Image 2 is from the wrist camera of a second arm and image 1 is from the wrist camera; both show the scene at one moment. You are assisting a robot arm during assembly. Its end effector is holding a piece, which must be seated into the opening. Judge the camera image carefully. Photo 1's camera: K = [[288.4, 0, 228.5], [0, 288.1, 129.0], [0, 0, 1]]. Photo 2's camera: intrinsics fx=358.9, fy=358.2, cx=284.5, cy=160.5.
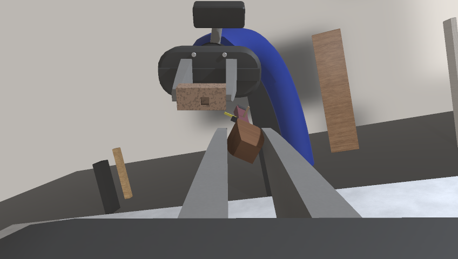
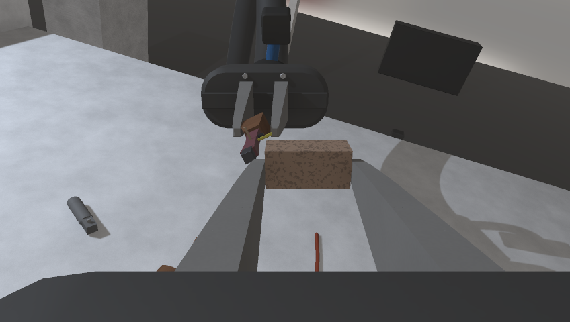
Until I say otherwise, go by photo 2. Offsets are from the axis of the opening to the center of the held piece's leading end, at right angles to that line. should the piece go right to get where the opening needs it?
yes

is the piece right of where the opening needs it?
no
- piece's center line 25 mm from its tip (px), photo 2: (252, 142)
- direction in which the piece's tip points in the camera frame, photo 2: [0.00, 0.35, -0.94]
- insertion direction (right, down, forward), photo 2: [0.00, 0.35, -0.94]
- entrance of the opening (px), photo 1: (204, 101)

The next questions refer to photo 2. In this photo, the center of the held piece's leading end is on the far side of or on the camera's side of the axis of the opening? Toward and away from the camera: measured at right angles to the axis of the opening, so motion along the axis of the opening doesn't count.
far side
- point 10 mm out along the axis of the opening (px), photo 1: (203, 104)

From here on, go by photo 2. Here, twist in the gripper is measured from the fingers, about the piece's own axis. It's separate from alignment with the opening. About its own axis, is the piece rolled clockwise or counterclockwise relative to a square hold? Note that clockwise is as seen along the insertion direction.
clockwise
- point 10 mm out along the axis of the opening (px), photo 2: (299, 154)
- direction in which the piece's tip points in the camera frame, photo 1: [-0.01, -0.35, 0.94]

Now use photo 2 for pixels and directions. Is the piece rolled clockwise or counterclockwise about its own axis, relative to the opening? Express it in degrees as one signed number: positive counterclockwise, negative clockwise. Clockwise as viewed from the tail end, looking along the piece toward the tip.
-25
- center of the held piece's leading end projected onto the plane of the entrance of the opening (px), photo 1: (239, 104)
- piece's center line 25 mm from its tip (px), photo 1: (241, 119)
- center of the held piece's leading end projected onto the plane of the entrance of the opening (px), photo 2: (245, 166)

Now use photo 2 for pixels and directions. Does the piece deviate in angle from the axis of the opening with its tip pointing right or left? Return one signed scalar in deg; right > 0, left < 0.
0
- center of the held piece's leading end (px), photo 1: (240, 108)
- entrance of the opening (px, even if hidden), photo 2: (300, 161)
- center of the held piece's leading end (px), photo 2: (248, 157)
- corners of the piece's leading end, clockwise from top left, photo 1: (238, 103), (245, 106), (241, 113), (234, 110)

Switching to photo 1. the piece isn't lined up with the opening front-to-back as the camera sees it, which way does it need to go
forward, toward the camera

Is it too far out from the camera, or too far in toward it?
Too far out from the camera, 1 mm.
